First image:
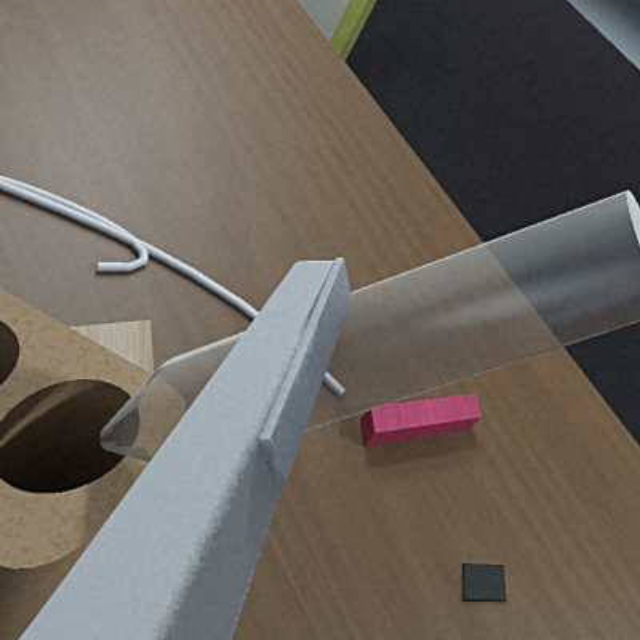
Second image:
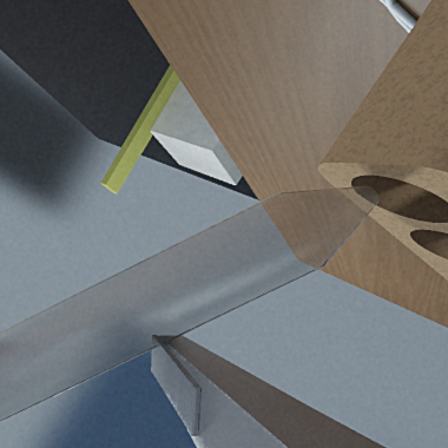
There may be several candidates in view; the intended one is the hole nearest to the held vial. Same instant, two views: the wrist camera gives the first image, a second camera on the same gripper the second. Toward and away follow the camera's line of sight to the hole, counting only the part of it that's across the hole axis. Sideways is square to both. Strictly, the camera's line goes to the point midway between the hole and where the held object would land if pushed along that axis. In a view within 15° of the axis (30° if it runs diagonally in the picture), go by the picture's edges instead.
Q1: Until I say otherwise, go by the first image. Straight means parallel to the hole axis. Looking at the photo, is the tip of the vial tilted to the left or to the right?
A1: To the left.

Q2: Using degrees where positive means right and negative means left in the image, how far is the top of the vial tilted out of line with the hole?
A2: 32.0°

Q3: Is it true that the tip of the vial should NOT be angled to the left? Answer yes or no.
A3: yes

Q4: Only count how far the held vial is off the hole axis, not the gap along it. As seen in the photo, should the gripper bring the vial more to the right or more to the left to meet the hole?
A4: It should bring it more to the left.

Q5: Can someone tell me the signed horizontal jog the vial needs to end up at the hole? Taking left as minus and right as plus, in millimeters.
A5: -7.8 mm
